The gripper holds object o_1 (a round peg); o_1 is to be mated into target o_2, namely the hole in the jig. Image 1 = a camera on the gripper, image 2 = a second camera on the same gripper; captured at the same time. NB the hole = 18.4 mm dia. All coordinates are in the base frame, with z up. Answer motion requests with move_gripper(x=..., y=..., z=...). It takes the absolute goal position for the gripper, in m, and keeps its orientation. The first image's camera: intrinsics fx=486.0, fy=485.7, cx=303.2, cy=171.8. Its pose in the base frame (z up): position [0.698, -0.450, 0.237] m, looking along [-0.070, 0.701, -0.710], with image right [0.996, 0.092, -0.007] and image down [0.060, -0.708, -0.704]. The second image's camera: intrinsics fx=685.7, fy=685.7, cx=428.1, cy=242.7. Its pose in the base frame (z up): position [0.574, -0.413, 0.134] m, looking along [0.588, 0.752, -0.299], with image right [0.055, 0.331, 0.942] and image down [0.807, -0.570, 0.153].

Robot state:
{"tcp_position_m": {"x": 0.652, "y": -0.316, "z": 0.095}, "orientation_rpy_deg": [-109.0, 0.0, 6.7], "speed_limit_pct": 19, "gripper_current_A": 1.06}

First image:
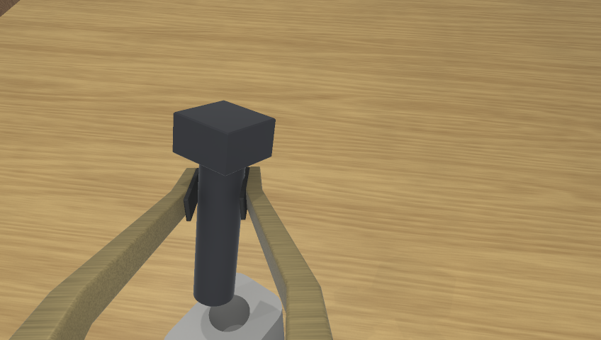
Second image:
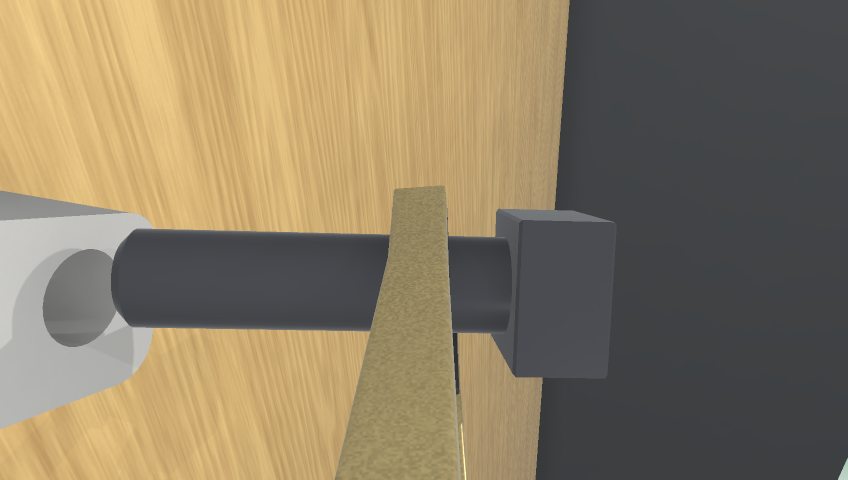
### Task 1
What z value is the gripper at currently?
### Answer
0.095
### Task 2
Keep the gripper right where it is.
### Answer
move_gripper(x=0.652, y=-0.316, z=0.095)
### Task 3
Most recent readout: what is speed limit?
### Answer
19%
